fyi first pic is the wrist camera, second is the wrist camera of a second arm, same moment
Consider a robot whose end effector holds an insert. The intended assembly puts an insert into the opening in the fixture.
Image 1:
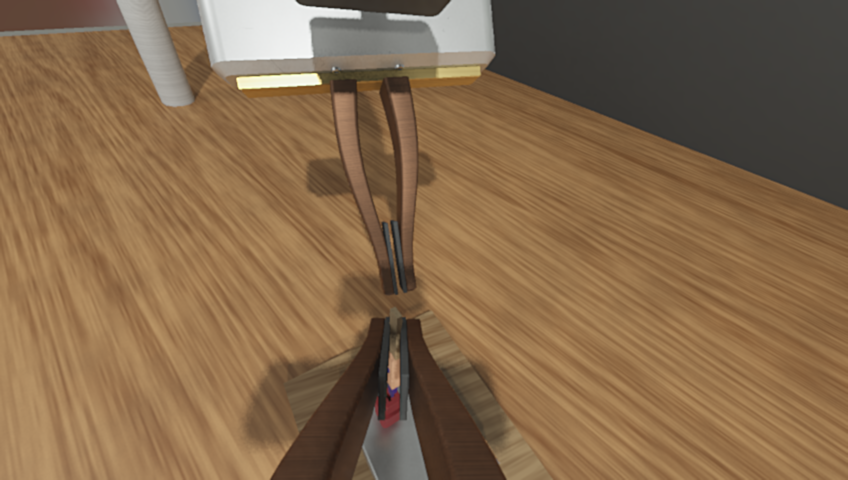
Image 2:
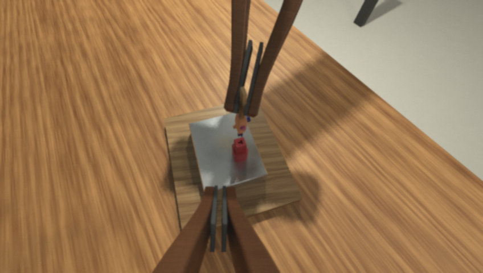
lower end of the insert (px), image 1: (393, 392)
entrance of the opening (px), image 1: (390, 396)
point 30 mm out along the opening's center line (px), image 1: (393, 374)
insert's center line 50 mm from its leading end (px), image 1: (395, 337)
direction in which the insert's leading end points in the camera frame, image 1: [-0.07, 0.78, 0.62]
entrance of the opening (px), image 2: (240, 142)
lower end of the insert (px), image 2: (239, 135)
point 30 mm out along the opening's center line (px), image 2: (241, 124)
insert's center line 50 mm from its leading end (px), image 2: (242, 105)
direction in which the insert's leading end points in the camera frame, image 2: [-0.01, 0.37, 0.93]
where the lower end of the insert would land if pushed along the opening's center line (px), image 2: (239, 140)
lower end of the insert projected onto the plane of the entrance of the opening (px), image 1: (392, 399)
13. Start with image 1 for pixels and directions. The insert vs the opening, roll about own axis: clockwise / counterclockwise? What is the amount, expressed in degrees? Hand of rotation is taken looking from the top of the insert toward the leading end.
Hard to tell from this view: probably between 27° clockwise and 7° counterclockwise. A closer look or another angle would help.
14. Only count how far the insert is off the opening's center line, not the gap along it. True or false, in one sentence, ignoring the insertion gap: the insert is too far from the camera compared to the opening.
False, it is not too far from the camera.
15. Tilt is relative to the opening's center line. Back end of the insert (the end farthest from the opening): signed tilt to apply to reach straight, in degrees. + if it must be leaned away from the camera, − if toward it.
-7°
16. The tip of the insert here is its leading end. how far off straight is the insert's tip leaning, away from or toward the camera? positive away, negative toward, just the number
-7°
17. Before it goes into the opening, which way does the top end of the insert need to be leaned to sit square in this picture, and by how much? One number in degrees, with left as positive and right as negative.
-3°
